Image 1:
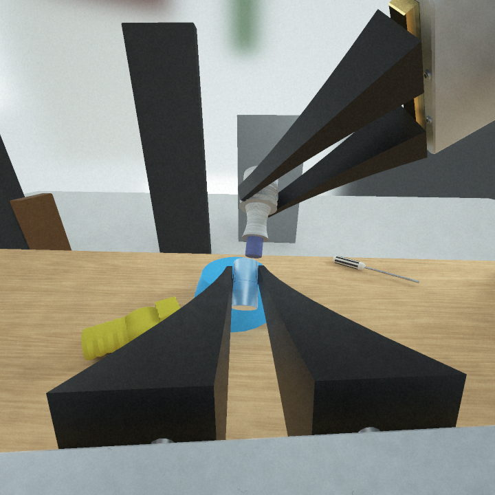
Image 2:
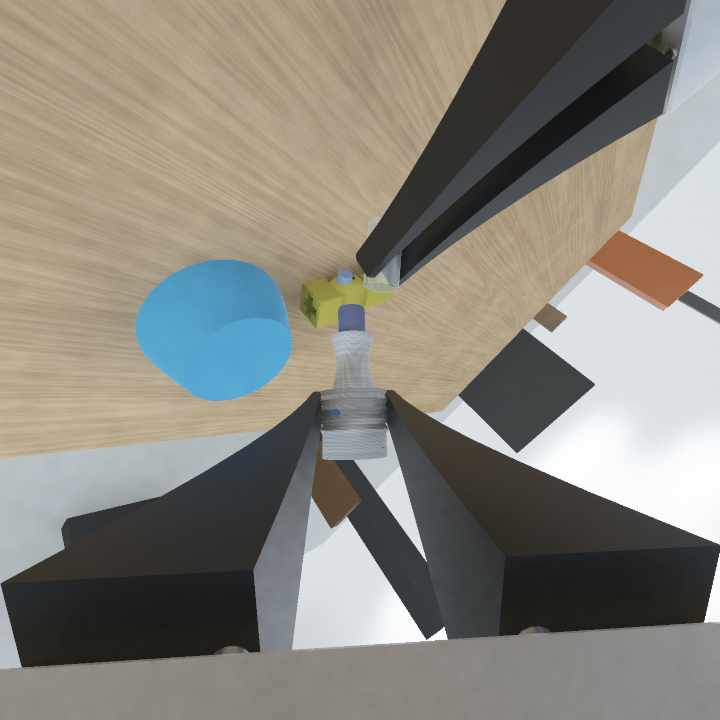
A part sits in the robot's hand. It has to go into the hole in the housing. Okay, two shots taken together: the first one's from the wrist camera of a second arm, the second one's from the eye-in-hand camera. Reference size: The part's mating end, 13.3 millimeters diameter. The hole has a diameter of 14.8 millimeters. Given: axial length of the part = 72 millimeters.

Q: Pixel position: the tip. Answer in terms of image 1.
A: [253, 256]
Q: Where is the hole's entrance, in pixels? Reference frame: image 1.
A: [246, 262]
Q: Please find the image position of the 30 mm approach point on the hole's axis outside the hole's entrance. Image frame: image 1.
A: [248, 226]
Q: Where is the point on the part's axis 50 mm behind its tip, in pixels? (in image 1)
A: [258, 199]
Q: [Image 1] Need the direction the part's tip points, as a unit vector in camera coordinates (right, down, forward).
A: [-0.10, 0.96, -0.26]
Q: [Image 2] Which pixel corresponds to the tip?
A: [351, 308]
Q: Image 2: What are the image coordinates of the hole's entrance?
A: [381, 287]
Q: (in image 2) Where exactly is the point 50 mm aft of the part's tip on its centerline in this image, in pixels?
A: [353, 409]
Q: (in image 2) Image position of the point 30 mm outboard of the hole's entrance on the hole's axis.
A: [376, 348]
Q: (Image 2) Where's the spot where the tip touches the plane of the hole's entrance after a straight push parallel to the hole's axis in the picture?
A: [353, 287]
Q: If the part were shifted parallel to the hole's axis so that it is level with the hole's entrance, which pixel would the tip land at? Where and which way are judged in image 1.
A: [252, 269]
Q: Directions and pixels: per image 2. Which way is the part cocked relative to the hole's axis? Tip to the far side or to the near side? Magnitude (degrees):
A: Far side, 8.1 degrees
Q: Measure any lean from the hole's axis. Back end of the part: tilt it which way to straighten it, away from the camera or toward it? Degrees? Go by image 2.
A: Away from the camera, 8.1°
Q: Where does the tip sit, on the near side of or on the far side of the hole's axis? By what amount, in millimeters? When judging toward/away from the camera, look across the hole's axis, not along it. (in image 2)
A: Far side, 3.8 mm
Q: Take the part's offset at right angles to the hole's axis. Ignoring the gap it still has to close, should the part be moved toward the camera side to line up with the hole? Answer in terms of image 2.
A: Yes
